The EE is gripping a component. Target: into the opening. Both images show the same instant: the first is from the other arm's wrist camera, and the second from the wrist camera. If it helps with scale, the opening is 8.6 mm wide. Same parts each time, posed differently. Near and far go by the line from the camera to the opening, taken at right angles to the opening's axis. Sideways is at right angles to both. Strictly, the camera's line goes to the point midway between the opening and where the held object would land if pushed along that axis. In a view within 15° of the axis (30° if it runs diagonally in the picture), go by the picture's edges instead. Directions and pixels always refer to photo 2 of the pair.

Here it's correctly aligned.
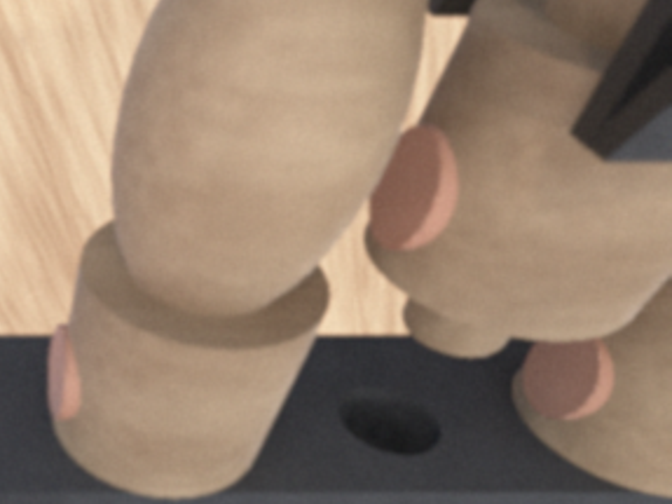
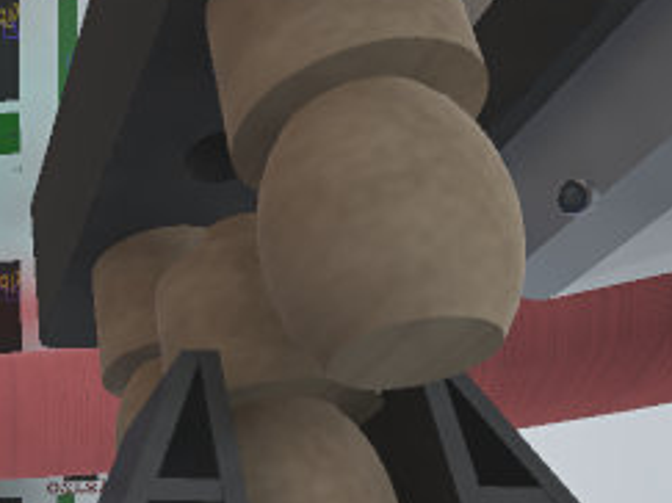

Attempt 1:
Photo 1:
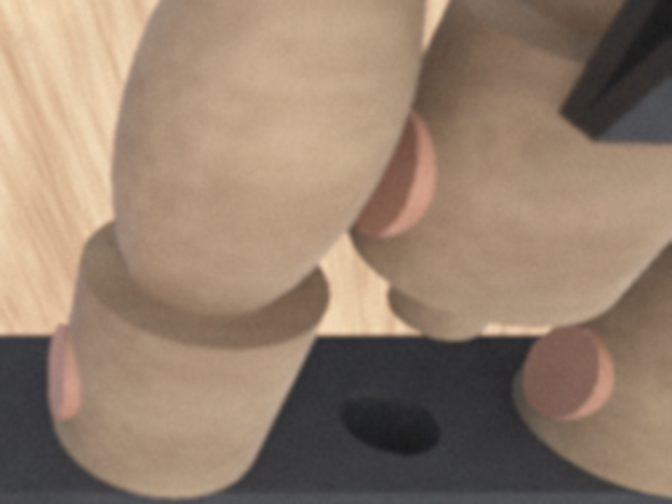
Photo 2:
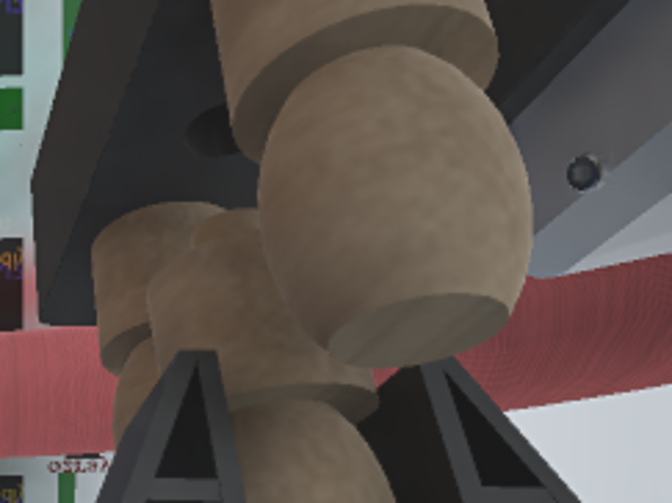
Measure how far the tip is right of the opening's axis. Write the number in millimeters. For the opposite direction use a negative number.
-1.3
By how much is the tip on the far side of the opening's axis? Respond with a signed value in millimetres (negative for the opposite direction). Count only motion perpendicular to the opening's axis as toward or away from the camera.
1.0
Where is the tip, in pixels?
(229, 229)
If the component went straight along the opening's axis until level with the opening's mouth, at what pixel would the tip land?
(215, 139)

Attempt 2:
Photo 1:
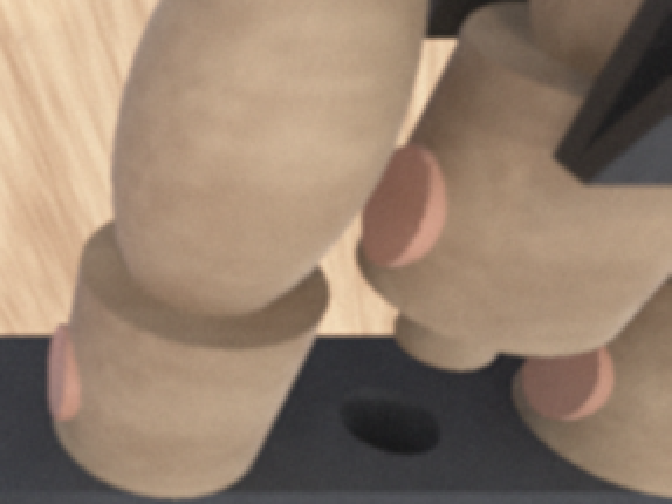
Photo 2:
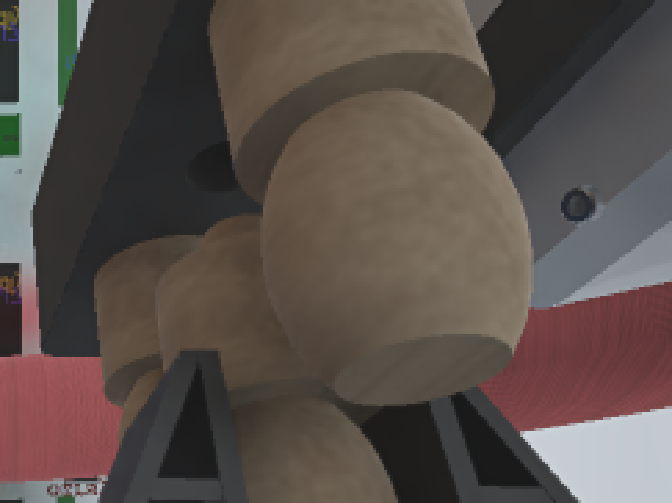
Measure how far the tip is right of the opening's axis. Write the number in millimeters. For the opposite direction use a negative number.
0.0
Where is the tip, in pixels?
(239, 235)
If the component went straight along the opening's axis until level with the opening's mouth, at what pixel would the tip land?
(227, 166)
